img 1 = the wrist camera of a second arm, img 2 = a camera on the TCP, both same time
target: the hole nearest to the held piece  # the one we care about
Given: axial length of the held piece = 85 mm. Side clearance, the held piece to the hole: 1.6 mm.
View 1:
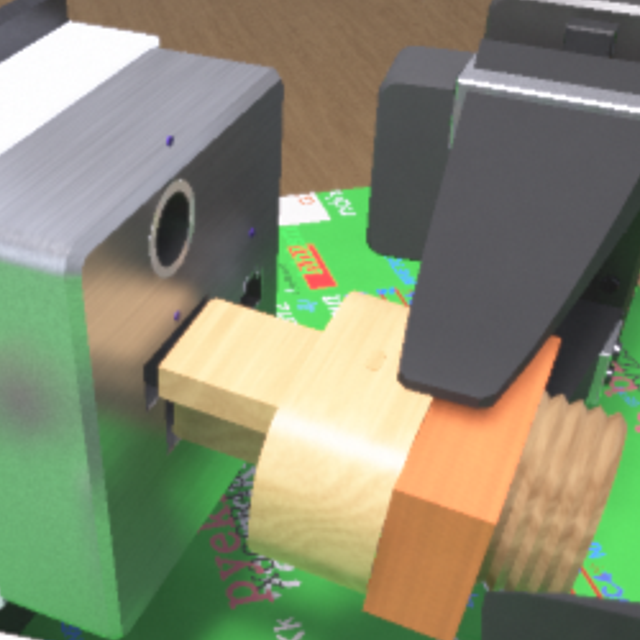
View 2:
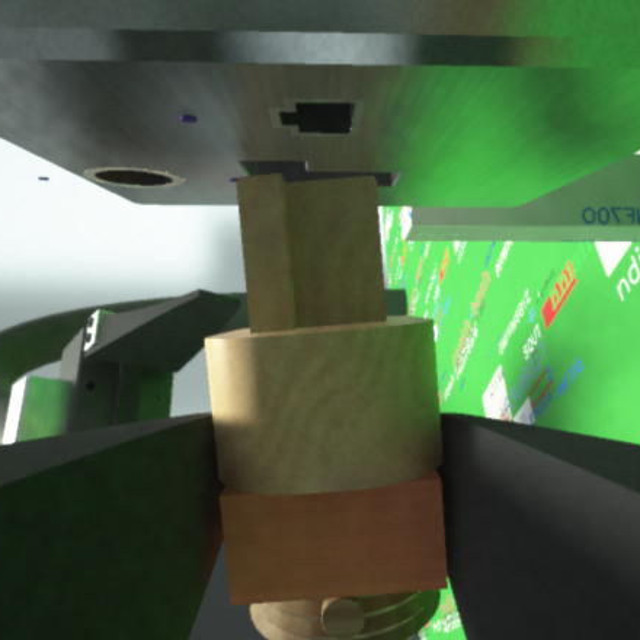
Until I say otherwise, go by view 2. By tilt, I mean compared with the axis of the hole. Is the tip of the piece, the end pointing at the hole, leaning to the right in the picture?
No

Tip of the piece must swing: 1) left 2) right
2

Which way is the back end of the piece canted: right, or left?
It's canted right.

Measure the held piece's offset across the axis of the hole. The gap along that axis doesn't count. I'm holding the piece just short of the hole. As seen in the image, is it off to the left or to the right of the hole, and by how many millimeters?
To the left, 2.4 mm
